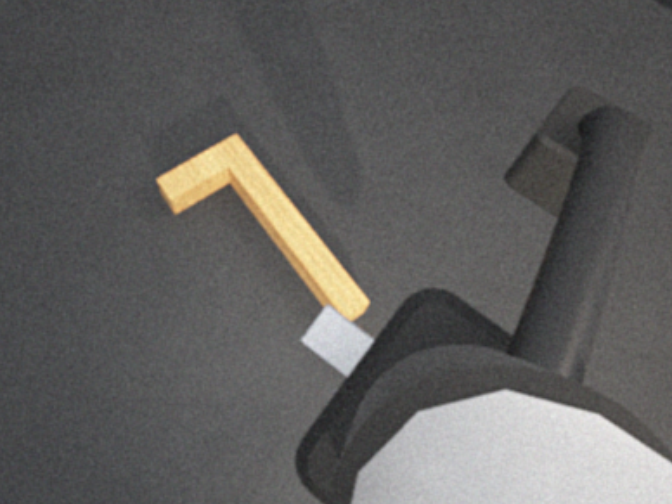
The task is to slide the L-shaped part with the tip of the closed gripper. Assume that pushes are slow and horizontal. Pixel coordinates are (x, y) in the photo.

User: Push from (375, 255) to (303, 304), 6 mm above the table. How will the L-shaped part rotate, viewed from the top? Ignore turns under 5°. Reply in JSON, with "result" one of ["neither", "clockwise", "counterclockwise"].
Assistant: {"result": "clockwise"}
